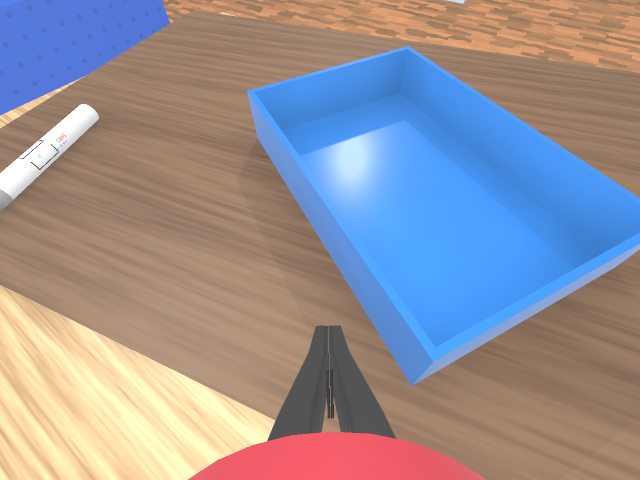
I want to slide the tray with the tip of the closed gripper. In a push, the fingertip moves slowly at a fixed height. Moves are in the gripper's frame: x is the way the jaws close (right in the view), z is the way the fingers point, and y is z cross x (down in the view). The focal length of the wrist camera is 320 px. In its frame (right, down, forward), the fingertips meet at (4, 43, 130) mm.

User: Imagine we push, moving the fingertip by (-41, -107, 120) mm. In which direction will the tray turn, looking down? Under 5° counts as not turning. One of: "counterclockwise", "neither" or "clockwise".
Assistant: neither

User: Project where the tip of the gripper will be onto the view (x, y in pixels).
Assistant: (263, 117)

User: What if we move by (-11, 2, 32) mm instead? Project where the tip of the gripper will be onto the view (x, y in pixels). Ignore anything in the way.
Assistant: (306, 316)
